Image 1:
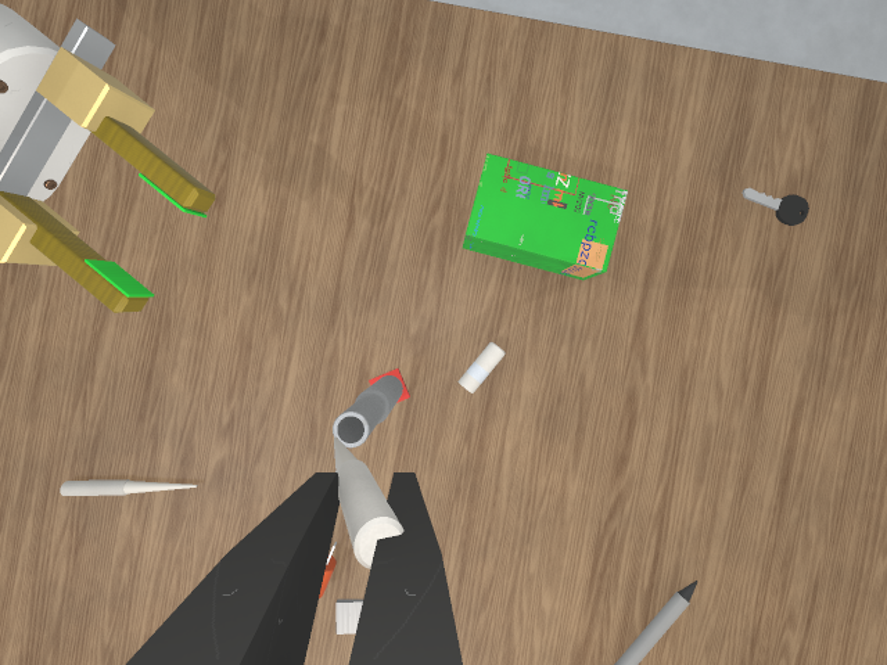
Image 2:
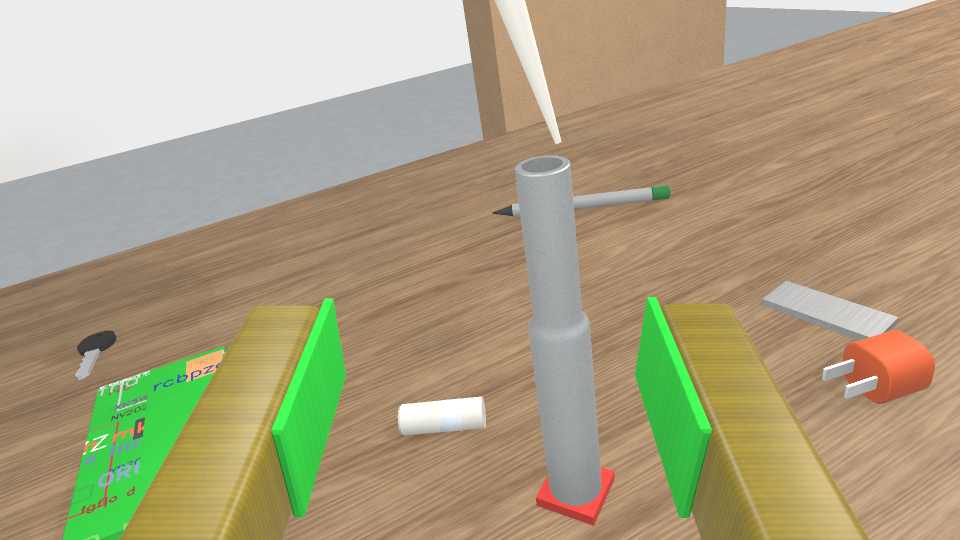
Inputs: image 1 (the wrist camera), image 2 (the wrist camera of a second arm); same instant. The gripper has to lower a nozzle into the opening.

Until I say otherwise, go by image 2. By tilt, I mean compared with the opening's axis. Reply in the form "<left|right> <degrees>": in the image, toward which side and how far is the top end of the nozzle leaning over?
left 13.4
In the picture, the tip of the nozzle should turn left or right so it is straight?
left
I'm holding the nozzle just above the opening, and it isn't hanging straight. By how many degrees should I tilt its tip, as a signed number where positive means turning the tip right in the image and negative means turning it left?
-13.4°
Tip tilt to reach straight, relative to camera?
14.2° away from the camera.
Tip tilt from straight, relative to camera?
14.2° toward the camera.
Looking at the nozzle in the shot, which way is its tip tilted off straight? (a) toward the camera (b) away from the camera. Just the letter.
a
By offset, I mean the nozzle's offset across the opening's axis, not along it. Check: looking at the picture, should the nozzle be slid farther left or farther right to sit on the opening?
Farther left
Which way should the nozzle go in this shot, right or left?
It should go left.
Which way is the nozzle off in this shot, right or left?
It's off to the right.
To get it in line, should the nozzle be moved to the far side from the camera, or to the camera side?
To the far side from the camera, 2.0 mm.
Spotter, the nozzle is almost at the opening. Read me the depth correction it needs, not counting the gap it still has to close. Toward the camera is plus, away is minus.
-2.0 mm
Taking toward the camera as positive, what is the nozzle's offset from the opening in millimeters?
2.0 mm
